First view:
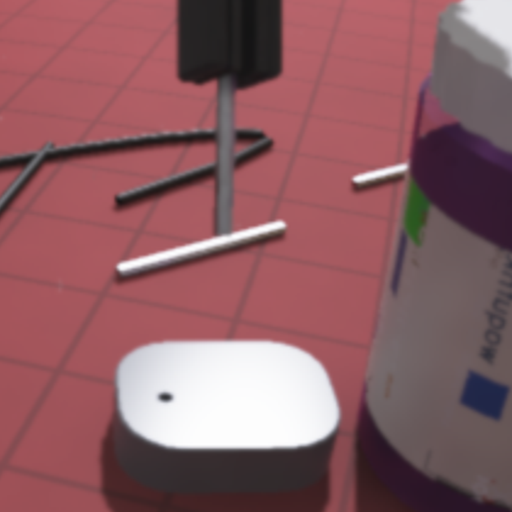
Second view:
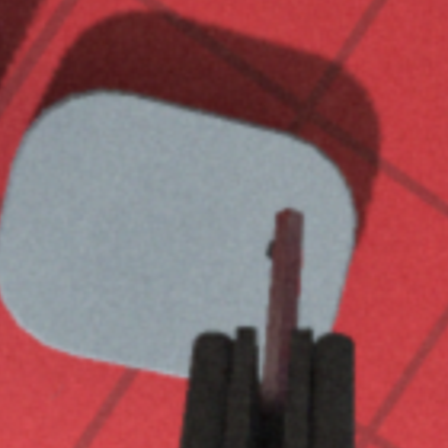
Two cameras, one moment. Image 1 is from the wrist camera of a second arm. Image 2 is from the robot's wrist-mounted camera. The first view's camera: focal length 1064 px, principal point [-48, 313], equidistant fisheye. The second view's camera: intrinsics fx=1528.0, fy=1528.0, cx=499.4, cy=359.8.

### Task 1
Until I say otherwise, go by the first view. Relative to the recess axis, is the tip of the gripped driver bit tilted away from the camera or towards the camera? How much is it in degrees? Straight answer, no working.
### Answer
33° towards
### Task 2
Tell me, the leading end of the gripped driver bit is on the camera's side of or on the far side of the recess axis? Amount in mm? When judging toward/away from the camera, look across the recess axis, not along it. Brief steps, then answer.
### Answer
Tip at [222, 237], recess at [165, 397]
Gap along the axis ≈ 40.1 mm
Pushed straight in, it lands at [202, 418]
Its miss has a component of 16.8 px towards the camera
Scale that way ≈ 3.18 px/mm
Offset = 16.8 / 3.18 = 5.3 mm
So: 5.3 mm to the camera's side
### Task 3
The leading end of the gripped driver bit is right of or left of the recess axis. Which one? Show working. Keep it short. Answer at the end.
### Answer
Tip at [222, 237], recess at [165, 397]
Gap along the axis ≈ 40.1 mm
Pushed straight in, it lands at [202, 418]
Its miss has a component of 38.8 px right
Scale that way ≈ 5.08 px/mm
Offset = 38.8 / 5.08 = 7.6 mm
So: right
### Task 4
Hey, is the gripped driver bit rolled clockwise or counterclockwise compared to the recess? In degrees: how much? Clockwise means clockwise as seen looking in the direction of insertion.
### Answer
Hard to tell from this view: probably between 6° clockwise and 23° counterclockwise. I'd look again from closer, or from another side.
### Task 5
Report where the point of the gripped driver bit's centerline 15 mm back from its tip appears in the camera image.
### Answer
[225, 151]
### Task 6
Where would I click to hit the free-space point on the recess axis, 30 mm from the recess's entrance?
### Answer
[177, 267]
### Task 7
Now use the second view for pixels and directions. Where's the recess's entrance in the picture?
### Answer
[279, 251]
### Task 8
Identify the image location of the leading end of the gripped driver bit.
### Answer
[290, 218]
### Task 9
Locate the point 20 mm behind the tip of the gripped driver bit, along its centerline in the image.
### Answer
[281, 342]
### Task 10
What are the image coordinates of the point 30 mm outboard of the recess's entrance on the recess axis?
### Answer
[318, 280]
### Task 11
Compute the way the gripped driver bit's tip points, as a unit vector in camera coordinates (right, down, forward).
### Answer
[-0.06, -0.66, 0.75]
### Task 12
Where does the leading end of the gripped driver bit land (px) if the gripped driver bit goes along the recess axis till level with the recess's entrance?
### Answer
[242, 191]
